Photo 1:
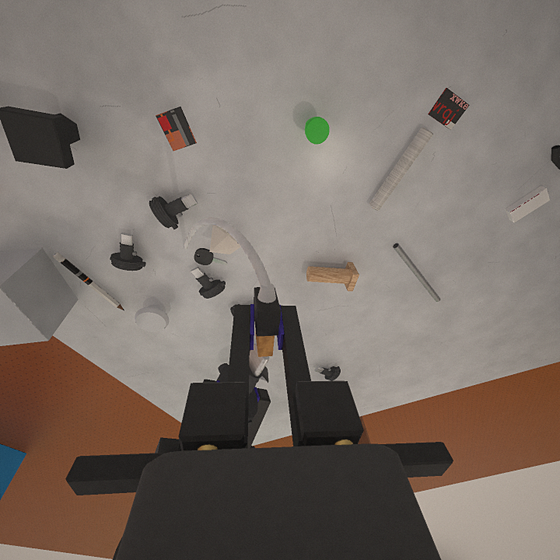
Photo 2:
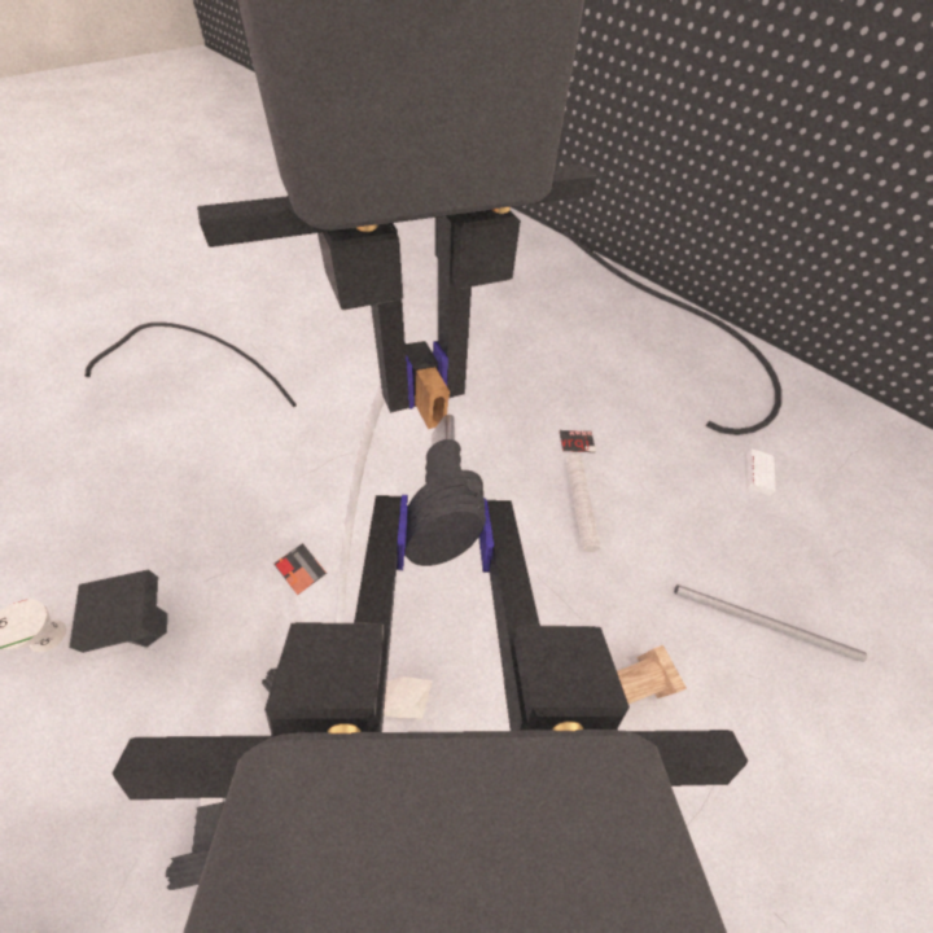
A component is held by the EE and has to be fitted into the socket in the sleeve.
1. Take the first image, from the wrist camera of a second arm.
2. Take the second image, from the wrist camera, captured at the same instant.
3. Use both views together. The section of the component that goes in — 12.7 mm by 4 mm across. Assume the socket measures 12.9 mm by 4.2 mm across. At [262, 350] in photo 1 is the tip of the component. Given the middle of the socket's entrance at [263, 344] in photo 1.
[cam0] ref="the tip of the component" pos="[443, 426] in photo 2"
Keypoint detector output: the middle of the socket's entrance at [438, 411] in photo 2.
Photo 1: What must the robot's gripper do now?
Tilt the component's tail end 21.2° right, pivoting on its tip. Turn it 23.2° counterclockwise, as seen from its tail end. Move the component 0.5 mm right and 1.8 mm towards the camera. Then push it straight in.

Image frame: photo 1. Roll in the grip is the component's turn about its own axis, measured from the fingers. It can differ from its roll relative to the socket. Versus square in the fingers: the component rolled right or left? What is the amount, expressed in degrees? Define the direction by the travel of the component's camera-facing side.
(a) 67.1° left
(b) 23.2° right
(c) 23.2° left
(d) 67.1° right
b
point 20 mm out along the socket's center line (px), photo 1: [261, 372]
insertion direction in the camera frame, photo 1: [0.08, -0.86, -0.51]
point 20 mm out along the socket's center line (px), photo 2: [460, 451]
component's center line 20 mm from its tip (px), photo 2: [443, 471]
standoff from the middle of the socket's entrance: 5.7 mm
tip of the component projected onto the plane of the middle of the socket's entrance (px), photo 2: [437, 415]
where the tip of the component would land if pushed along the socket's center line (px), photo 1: [262, 342]

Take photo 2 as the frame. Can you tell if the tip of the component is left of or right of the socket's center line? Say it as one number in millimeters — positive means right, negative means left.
-1.0

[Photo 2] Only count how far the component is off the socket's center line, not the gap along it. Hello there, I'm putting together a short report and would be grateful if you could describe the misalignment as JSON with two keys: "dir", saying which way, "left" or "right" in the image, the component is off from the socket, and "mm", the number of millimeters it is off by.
{"dir": "left", "mm": 1.0}
